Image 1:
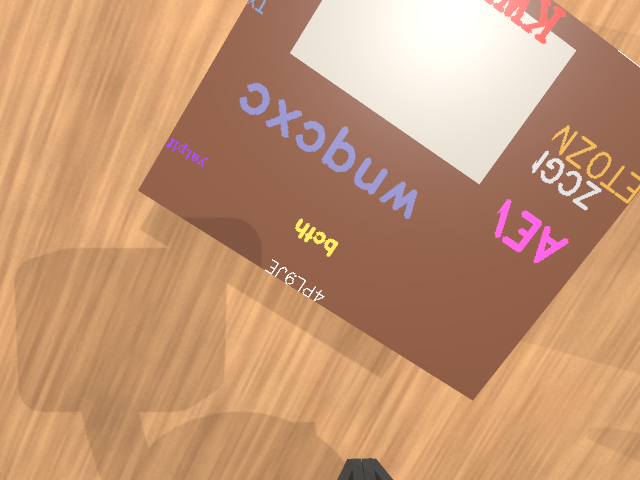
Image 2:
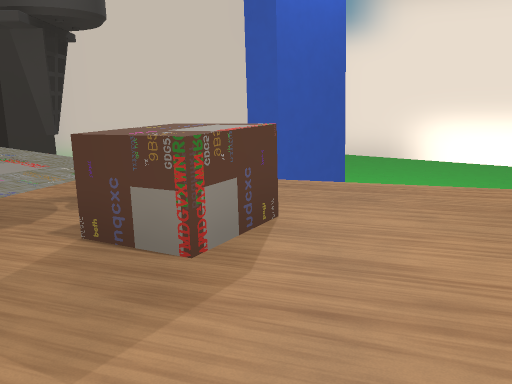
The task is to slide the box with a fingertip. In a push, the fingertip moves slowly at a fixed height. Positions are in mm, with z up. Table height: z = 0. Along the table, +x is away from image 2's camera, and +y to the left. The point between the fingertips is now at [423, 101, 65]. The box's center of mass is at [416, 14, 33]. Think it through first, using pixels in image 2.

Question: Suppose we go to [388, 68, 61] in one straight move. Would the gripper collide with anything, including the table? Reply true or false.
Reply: Path of the gripper's tip: [52, 134] to [84, 143]
Height above the table: 65 mm to 61 mm
After 31 mm, a finger hits the box at [73, 134].
Answer: true
